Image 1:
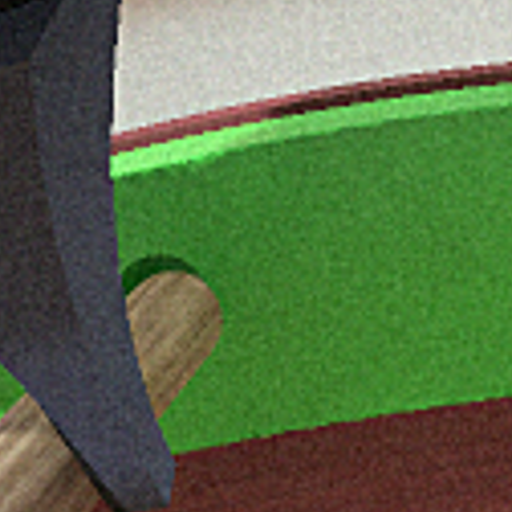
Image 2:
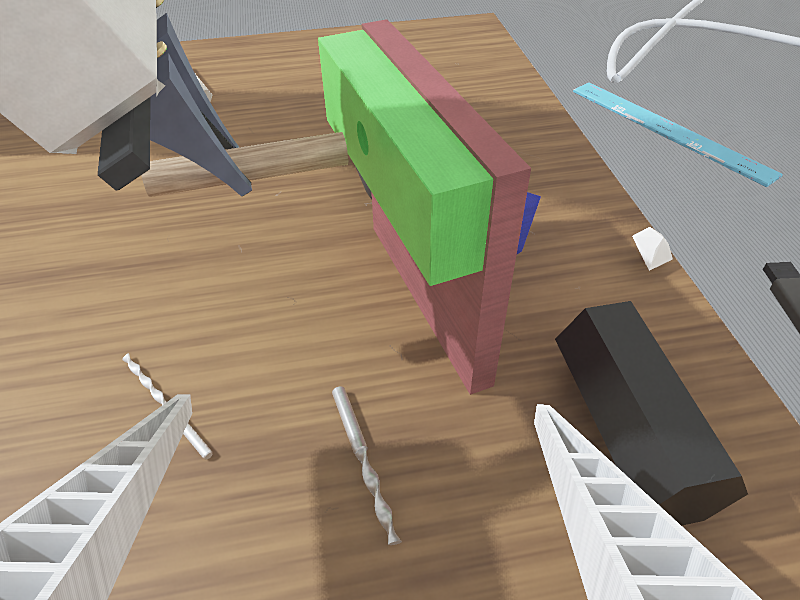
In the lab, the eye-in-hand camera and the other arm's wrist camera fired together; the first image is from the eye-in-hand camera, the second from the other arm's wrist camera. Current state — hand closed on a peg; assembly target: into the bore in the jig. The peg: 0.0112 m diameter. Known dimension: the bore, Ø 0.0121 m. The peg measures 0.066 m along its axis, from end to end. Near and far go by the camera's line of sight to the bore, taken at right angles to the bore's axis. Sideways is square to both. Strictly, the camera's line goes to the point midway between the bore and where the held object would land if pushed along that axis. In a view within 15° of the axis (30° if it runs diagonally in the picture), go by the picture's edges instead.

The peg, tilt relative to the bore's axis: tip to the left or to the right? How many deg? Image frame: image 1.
5° right

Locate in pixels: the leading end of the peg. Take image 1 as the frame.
[173, 320]

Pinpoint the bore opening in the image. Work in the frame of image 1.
[159, 305]

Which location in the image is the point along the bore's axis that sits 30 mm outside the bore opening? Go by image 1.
[89, 404]

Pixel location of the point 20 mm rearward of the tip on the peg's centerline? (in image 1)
[109, 390]

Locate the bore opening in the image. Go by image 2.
[362, 138]

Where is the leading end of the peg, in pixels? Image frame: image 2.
[344, 148]

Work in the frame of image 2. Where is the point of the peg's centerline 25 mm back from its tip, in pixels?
[272, 159]

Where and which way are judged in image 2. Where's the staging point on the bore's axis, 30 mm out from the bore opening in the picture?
[279, 157]

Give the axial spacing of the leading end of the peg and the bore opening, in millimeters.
8

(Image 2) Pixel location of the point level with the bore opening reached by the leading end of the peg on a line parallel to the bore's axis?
[366, 143]

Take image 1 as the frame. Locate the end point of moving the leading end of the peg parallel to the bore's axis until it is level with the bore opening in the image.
[188, 299]

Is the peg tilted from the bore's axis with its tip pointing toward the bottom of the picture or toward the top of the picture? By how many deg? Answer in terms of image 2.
4° down

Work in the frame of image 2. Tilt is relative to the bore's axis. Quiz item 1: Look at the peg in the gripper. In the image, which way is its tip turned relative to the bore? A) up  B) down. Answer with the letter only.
B

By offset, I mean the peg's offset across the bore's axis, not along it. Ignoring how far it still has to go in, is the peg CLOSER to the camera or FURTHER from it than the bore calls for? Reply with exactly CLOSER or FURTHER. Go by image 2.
CLOSER
